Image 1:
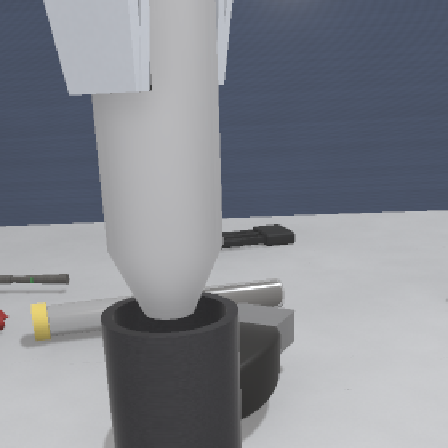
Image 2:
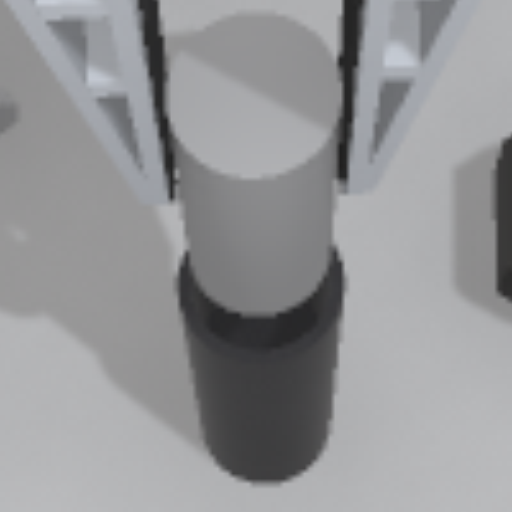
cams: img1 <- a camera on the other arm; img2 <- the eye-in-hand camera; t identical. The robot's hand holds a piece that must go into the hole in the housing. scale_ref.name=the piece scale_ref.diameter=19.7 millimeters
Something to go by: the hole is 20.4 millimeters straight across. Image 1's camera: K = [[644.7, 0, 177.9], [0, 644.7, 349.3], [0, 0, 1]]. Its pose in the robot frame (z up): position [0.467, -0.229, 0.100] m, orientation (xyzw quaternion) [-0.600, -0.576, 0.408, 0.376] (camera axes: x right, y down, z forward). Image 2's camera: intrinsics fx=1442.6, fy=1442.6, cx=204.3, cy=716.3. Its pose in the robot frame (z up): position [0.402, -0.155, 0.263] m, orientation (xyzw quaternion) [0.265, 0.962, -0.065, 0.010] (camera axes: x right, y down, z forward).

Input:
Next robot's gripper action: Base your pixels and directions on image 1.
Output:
It's lined up and straight, so push it straight in.
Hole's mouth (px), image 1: (169, 311)
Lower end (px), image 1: (169, 311)
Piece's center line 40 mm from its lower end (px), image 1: (153, 64)
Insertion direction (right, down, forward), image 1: [0.06, 0.92, 0.38]
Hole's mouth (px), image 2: (260, 283)
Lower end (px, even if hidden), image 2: (260, 283)
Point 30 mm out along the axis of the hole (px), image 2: (257, 183)
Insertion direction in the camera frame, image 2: [0.05, 0.12, 0.99]
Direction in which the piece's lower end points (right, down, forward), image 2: [0.05, 0.12, 0.99]
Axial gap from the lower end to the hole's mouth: 0.2 mm
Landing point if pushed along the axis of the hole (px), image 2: (260, 283)
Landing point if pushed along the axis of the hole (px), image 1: (169, 311)
